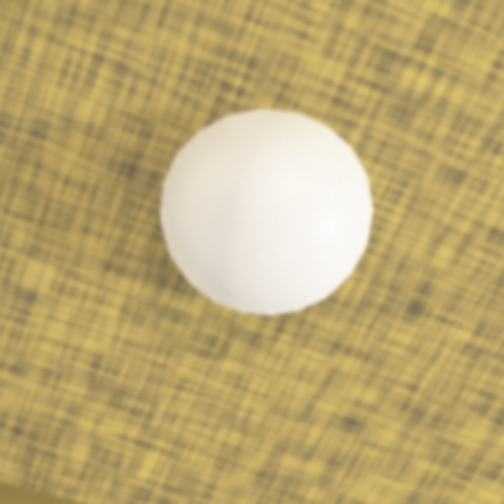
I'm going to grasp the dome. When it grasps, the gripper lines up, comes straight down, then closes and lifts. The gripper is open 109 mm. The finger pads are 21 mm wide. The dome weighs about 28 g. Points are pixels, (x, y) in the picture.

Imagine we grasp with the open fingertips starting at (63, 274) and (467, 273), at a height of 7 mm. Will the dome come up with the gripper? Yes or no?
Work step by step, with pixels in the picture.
Way in: clear.
The fingers overlap it by 20 mm from their tips.
Width at the pads: 52 mm
Once gripped, the pads press on it about 15° from head-on.
Weight: about 28 g
Center of mass: (266, 226), 15 mm horizontally from the middle of where it's gripped
The pads can hold that.
Answer: Yes
